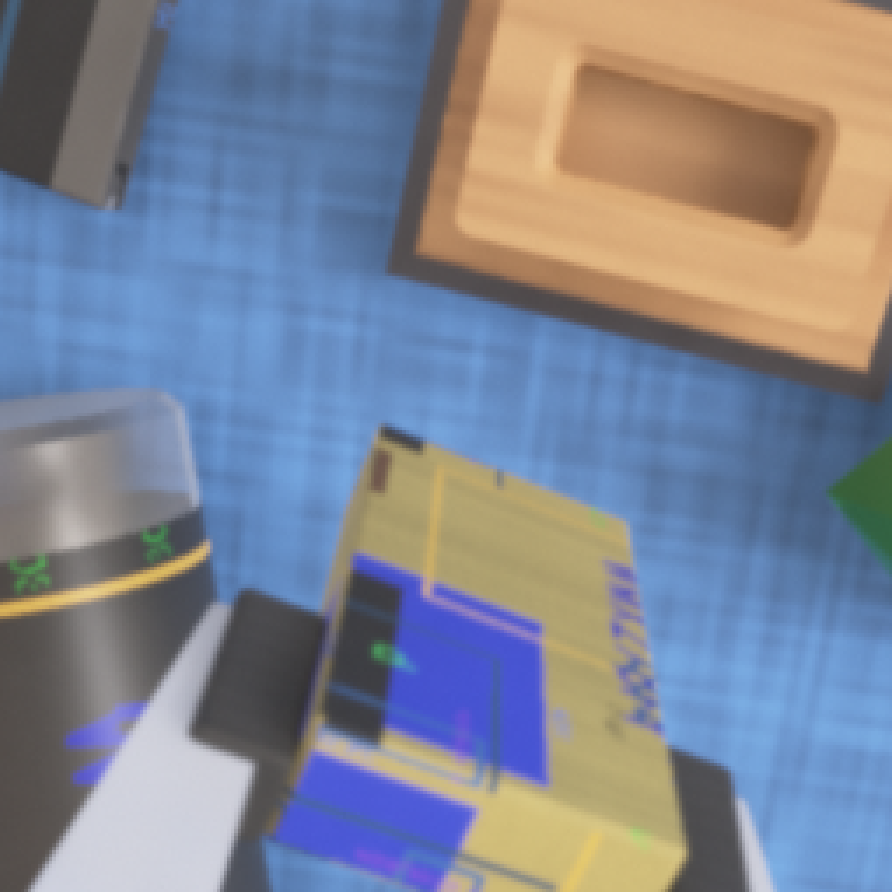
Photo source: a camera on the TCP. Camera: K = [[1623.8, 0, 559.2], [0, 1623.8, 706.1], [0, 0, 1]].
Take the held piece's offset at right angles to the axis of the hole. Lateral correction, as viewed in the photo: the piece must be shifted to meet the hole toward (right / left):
Right
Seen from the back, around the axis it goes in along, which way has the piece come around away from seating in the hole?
Clockwise
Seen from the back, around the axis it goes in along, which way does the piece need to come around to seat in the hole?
Counterclockwise
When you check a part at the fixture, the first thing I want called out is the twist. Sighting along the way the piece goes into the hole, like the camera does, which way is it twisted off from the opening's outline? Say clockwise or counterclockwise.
clockwise
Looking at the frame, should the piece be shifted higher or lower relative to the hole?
Higher
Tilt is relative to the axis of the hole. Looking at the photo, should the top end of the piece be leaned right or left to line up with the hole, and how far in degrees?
Left, 5°
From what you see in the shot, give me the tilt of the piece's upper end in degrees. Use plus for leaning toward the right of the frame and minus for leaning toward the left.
5°
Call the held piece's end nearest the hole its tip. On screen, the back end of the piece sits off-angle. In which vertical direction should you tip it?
Up
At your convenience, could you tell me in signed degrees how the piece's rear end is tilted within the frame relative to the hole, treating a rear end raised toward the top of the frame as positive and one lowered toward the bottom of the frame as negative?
-10°
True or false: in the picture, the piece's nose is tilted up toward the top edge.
True
